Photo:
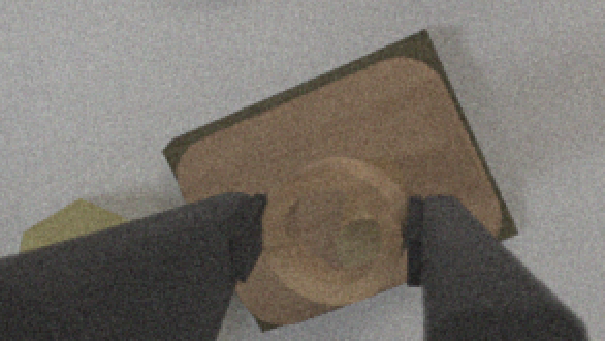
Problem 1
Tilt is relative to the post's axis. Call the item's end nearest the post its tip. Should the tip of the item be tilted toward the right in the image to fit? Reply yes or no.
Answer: no
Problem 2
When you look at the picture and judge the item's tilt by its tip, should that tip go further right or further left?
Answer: The tip should go further left.
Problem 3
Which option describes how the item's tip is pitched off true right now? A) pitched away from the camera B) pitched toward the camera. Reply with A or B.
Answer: A
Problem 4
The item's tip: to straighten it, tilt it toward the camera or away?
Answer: Toward, by 5°.
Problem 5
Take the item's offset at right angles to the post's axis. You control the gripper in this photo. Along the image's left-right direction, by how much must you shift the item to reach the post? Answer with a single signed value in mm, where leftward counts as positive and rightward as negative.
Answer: -5.3 mm
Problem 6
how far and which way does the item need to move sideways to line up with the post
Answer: 5.3 mm right
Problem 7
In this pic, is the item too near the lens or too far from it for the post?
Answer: Too near
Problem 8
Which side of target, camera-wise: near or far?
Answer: Near.
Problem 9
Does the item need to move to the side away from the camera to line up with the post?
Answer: Yes
